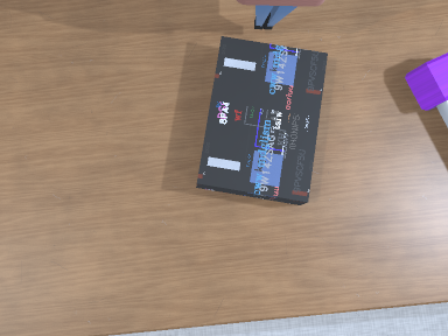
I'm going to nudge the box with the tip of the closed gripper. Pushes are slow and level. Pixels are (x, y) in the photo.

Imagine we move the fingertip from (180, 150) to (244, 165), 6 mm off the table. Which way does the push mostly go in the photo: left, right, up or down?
right

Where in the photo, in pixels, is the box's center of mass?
(261, 121)

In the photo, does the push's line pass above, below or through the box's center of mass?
Below it

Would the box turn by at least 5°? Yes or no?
Yes
